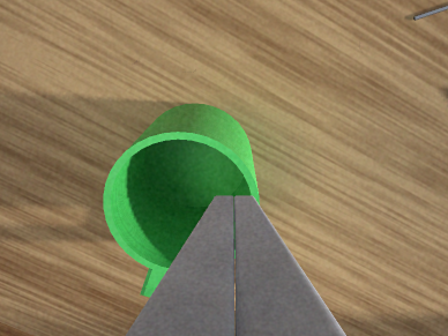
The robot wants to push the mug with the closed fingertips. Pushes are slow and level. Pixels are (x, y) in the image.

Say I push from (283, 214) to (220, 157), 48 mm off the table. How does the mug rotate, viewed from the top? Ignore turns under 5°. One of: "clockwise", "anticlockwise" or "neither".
anticlockwise
